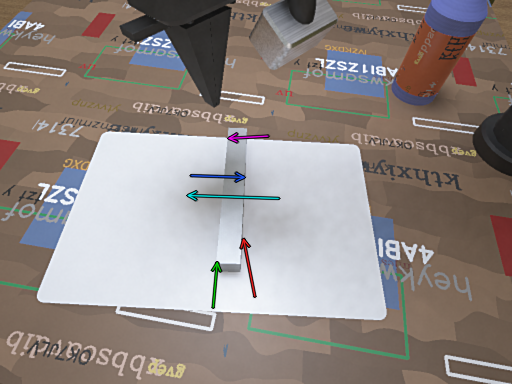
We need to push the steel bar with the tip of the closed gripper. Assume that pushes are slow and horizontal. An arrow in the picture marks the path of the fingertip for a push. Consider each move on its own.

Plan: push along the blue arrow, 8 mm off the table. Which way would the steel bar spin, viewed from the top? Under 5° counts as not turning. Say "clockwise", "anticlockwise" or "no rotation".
clockwise

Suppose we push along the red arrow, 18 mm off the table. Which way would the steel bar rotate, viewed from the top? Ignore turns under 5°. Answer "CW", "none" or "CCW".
none

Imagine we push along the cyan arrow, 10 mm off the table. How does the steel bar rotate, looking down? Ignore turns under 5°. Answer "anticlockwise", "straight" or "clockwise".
clockwise
